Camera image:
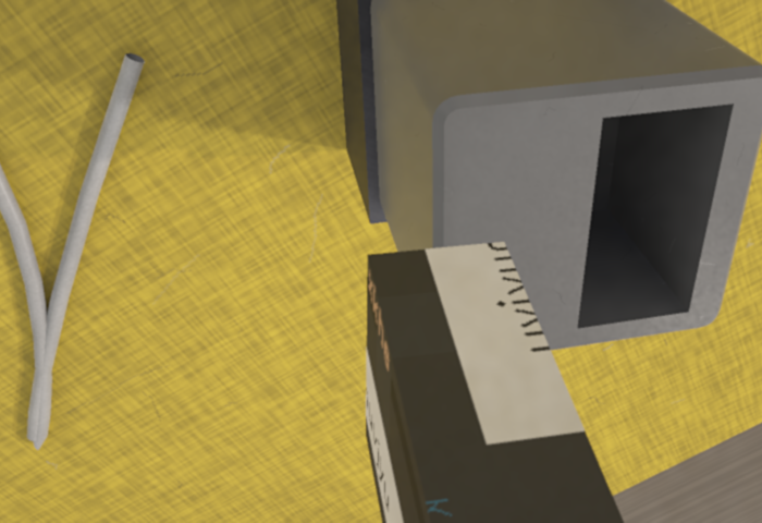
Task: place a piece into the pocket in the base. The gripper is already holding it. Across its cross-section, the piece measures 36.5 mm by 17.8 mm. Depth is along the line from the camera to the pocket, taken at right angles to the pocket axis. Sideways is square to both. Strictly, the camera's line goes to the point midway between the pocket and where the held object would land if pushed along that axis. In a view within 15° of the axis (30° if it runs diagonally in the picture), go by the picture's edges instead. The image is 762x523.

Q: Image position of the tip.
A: (428, 346)
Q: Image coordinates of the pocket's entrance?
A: (649, 224)
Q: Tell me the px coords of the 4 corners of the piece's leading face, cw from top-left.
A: (367, 254), (504, 241), (477, 419), (365, 434)
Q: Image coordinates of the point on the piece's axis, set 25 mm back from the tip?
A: (471, 497)
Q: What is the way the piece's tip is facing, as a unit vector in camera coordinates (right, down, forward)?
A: [-0.19, -0.66, 0.72]
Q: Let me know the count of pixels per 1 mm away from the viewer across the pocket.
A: 4.7
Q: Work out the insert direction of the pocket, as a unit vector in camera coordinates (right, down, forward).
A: [-0.20, -0.56, 0.80]
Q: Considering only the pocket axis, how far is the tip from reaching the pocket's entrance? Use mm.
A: 18 mm
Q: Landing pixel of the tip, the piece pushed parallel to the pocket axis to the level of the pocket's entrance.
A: (403, 275)
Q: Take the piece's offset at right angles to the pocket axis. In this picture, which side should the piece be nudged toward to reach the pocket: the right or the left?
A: It should be nudged toward the right.
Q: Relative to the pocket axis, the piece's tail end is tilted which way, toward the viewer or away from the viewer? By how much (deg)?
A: away, 6.3°
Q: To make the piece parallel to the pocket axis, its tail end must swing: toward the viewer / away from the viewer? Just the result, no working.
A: toward
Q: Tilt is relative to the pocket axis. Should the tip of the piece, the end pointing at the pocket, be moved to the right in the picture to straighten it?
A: No
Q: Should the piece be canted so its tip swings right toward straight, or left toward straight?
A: Left
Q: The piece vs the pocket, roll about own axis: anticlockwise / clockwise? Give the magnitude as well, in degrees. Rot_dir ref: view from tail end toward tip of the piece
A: clockwise, 2.1°
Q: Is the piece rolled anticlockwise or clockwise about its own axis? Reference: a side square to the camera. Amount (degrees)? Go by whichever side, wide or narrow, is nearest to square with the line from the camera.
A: clockwise, 14.0°
